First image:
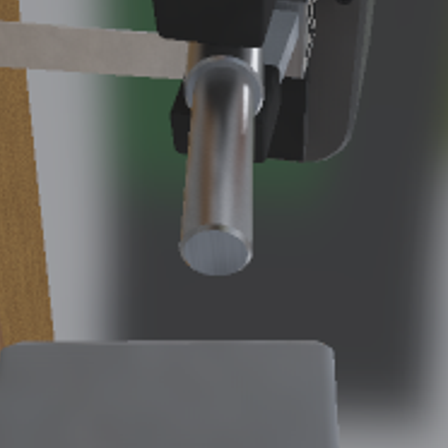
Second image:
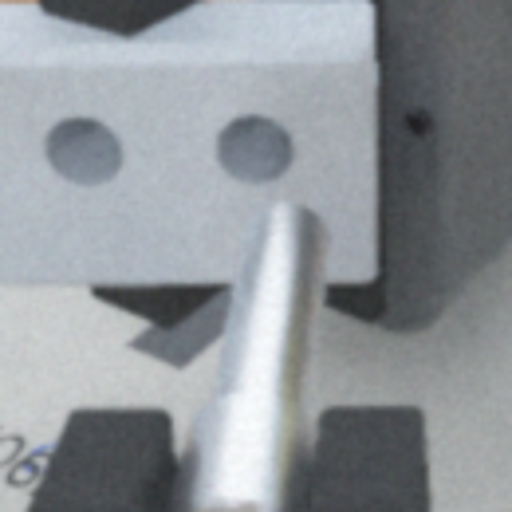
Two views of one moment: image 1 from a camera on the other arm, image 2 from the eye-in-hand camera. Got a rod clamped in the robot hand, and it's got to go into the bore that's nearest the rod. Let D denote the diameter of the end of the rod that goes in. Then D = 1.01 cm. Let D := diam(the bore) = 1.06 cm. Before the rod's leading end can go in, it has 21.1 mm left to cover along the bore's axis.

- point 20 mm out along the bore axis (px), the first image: [220, 286]
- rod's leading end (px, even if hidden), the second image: [288, 236]
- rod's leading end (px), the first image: [215, 254]
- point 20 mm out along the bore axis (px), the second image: [241, 230]
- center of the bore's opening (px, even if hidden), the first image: [215, 403]
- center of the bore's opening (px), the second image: [254, 150]
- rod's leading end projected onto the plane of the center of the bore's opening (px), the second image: [297, 151]
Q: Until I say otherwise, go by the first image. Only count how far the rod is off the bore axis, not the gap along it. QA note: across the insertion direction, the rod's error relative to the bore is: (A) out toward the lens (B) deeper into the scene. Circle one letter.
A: A
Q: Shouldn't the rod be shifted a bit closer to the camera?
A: No
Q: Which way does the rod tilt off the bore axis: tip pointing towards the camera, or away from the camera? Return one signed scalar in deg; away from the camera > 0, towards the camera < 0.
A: -2
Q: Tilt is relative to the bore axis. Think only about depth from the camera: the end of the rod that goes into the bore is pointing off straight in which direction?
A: Toward the camera
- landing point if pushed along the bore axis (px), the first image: [210, 379]
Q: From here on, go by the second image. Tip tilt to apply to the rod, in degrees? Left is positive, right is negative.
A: +2°
